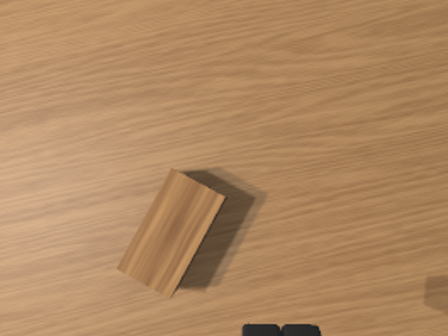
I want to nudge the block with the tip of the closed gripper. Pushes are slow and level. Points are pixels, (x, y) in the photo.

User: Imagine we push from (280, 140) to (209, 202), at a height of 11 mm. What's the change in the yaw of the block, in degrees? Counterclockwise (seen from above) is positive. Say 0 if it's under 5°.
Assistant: 0
